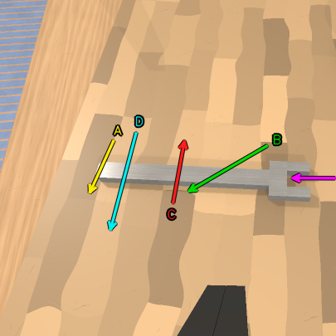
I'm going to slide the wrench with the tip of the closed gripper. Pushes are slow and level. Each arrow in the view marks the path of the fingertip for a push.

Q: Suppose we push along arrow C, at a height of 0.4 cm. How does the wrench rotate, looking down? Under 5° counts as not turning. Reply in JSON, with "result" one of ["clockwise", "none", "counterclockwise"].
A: {"result": "clockwise"}
